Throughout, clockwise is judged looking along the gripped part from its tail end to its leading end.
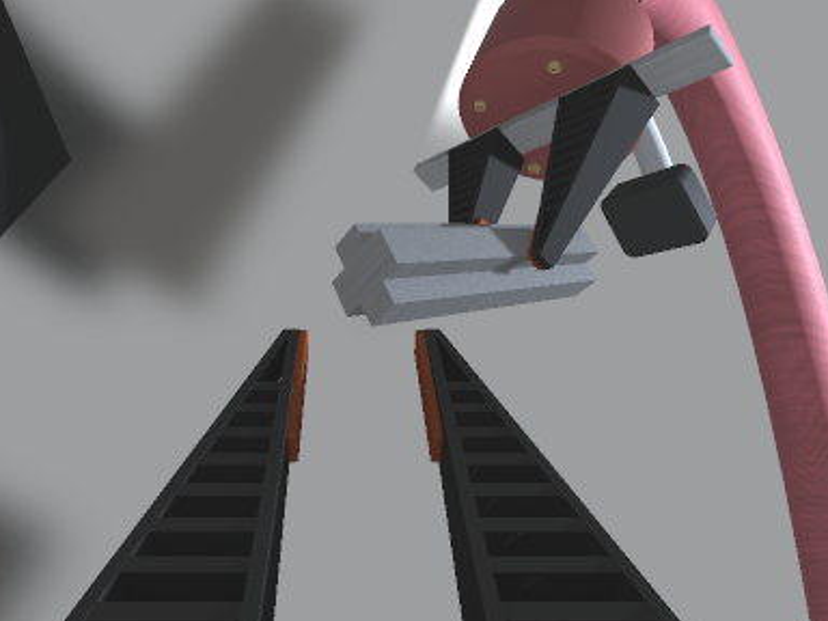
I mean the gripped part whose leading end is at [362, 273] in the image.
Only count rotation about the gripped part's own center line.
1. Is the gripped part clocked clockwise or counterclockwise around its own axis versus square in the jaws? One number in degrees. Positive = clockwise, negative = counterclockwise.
23
